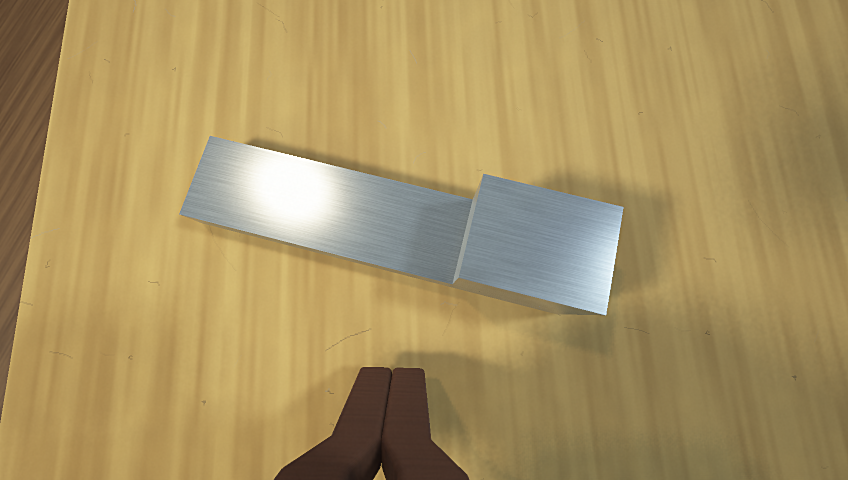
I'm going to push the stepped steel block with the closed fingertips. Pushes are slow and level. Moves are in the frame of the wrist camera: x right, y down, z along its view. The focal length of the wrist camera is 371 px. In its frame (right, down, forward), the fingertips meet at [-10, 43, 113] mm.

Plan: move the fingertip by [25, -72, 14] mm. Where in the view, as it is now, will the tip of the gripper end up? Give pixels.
[469, 155]

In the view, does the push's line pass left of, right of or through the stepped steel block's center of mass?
Right of it

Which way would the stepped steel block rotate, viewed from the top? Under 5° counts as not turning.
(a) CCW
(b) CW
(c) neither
a
